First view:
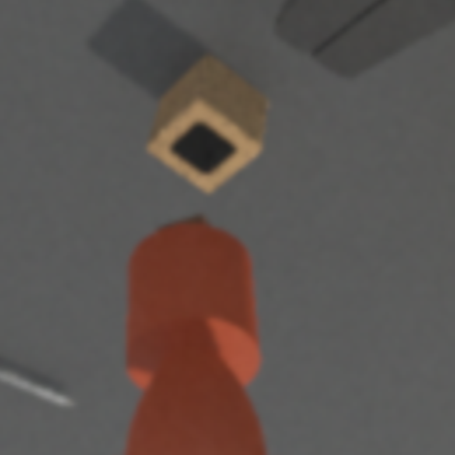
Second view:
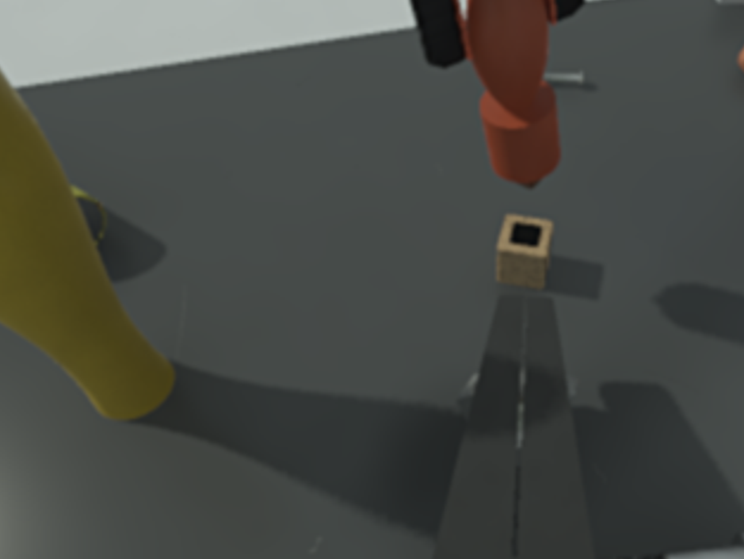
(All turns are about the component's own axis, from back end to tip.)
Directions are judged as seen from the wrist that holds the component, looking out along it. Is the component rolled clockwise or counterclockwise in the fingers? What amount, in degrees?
24.2° counterclockwise
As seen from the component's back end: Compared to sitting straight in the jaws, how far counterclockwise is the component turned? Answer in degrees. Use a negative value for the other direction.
24.2
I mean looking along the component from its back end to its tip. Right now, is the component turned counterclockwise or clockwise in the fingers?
Counterclockwise
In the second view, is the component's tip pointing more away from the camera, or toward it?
Away
